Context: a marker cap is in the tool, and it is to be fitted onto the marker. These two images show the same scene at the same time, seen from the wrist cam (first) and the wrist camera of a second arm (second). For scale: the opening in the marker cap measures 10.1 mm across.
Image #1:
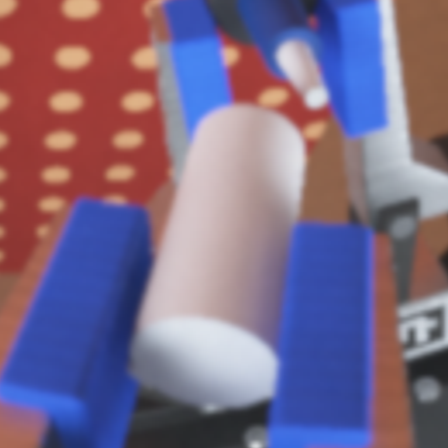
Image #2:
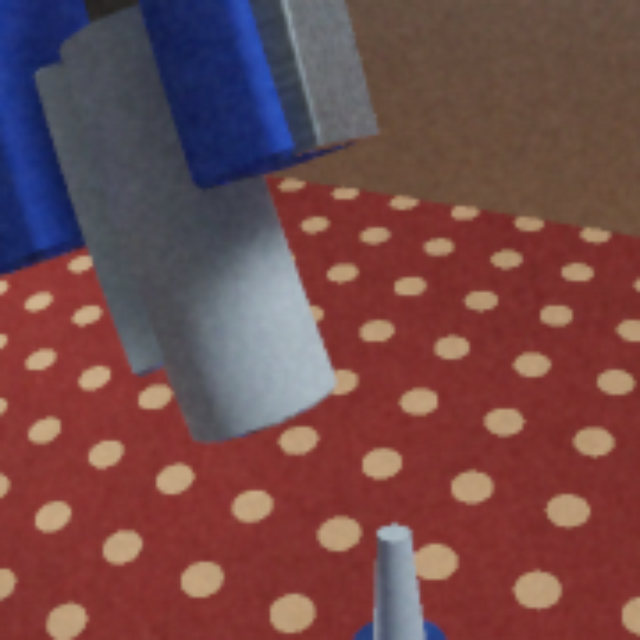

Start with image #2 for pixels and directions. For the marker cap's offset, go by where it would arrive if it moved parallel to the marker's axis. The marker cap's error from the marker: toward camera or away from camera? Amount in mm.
Away from camera, 4 mm.
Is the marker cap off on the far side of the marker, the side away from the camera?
Yes
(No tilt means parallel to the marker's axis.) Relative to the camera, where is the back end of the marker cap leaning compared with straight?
Away from the camera
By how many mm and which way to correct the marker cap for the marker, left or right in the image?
9 mm right
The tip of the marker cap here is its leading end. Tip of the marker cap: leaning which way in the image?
Right
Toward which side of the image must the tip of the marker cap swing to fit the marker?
Left
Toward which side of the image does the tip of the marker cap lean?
Right
